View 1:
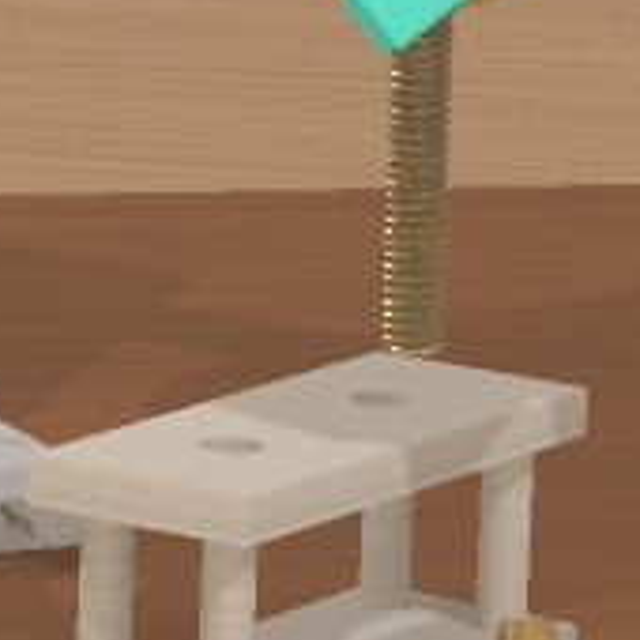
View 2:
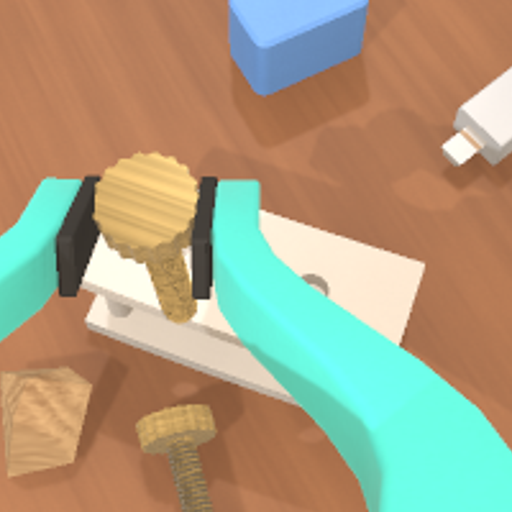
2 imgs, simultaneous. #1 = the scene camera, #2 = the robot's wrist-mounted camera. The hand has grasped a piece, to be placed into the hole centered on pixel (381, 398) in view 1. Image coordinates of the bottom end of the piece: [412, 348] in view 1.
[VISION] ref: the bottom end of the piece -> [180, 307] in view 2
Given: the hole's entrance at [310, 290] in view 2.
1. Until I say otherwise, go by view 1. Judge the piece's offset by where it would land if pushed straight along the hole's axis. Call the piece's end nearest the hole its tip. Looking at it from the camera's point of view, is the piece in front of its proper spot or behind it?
front
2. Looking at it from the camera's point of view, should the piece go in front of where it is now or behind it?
behind
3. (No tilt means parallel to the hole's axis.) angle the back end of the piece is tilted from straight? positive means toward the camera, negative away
+3°
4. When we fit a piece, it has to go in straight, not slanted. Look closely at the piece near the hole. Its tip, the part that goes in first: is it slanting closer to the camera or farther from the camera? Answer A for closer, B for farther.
B
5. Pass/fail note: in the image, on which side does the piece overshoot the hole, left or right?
Right
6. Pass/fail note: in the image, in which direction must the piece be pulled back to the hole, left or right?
Left
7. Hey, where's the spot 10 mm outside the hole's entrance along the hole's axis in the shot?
[385, 297]
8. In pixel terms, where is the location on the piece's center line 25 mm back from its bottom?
[420, 87]
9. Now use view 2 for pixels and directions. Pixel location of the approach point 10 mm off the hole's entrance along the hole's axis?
[314, 268]
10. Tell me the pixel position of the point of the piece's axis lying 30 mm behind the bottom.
[154, 229]
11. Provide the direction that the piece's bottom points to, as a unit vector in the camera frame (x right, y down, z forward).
[0.05, 0.58, 0.81]
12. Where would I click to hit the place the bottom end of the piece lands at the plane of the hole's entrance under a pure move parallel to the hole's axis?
[183, 328]
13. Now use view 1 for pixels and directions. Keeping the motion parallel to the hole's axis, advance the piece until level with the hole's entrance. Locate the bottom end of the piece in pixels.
[407, 455]
